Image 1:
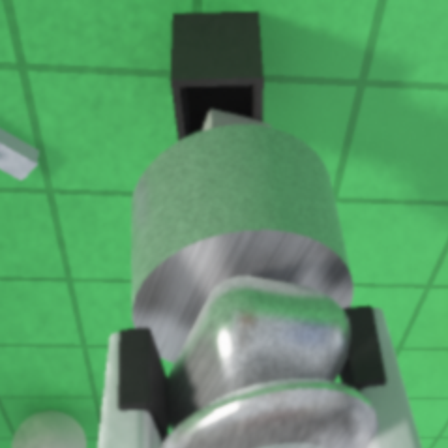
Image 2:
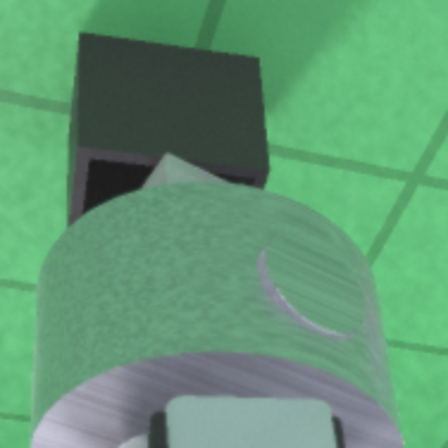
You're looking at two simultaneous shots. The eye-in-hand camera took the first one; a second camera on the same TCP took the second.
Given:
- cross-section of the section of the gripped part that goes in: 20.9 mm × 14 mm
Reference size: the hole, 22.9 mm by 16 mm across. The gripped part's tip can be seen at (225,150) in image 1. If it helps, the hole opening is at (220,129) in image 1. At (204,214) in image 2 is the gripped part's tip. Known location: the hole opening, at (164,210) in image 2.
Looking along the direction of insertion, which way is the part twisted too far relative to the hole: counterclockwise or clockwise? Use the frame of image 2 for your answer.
clockwise
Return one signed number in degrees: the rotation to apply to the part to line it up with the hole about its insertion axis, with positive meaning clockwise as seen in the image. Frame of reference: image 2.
-21
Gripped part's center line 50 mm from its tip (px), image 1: (245,330)
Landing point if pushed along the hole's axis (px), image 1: (224,148)
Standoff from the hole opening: 0.8 mm
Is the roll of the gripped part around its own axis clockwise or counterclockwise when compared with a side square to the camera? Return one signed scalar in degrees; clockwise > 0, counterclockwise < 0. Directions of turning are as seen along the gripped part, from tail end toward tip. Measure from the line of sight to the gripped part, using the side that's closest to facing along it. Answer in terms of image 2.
34
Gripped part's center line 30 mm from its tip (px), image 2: (214,376)
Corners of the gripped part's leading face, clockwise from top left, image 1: (210,109), (267,123), (237,186), (184,175)
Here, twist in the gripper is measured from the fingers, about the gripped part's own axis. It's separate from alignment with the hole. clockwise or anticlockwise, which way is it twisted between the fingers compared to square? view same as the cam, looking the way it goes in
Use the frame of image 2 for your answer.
clockwise
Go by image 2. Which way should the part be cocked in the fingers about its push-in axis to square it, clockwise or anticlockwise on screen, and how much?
anticlockwise, 24°
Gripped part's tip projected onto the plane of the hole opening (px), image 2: (203,210)
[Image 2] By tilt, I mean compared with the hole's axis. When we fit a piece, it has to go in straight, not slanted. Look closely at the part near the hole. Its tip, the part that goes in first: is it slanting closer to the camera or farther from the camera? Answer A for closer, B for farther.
B
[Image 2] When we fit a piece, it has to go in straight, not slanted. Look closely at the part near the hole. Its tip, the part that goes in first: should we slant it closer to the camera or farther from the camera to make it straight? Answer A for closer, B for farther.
A
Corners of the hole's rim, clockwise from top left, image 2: (89,158), (255,178), (232,258), (78,242)
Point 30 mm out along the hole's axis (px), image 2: (170,380)
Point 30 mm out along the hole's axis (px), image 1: (222,231)
